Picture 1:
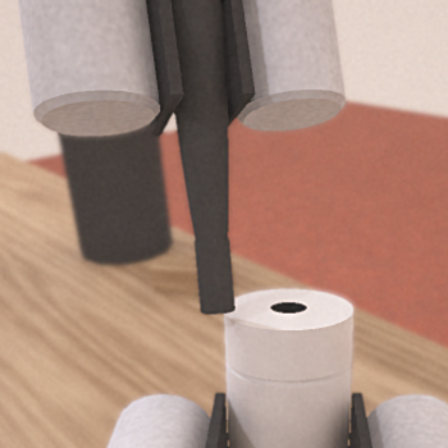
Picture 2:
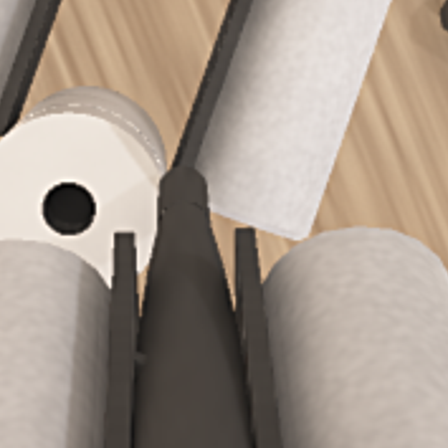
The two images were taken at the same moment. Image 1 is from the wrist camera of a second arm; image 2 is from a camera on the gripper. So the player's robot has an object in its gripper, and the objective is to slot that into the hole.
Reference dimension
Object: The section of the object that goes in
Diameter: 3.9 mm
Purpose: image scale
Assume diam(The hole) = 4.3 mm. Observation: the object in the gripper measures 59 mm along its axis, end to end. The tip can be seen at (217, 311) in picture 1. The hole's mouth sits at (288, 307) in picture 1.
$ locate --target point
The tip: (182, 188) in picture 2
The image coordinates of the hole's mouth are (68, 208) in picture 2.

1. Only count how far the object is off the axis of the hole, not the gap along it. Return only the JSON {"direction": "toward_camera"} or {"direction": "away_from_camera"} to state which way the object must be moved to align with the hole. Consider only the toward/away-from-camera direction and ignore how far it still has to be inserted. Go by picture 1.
{"direction": "away_from_camera"}
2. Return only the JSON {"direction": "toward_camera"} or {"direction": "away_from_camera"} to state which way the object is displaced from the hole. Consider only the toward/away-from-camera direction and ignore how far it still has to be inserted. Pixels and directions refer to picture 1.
{"direction": "toward_camera"}
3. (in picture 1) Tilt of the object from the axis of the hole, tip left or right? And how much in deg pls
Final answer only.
Right, 3 degrees
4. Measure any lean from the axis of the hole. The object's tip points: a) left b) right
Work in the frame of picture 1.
b
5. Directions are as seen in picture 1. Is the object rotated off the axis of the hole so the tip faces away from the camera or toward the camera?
Toward
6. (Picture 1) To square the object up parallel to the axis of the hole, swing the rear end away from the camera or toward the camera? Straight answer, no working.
Toward
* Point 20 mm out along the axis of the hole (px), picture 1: (288, 129)
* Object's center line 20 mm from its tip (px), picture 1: (202, 122)
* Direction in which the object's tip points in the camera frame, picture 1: [0.06, 0.98, 0.17]
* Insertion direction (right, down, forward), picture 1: [0.00, 0.94, 0.33]
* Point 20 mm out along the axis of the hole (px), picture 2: (44, 267)
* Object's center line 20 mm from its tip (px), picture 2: (186, 298)
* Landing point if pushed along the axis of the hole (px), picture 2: (182, 186)
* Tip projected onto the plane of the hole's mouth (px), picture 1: (218, 321)
